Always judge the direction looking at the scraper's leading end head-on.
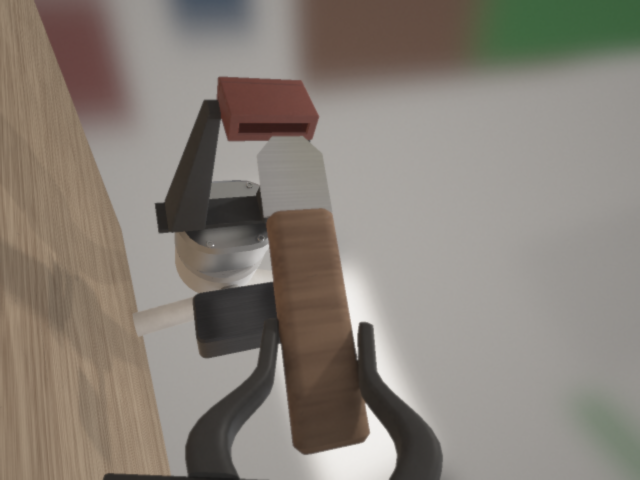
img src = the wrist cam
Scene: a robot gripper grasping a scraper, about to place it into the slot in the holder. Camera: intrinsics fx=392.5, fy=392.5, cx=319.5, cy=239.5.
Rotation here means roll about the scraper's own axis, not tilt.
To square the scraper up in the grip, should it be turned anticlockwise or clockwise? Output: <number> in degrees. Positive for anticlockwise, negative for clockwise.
-12
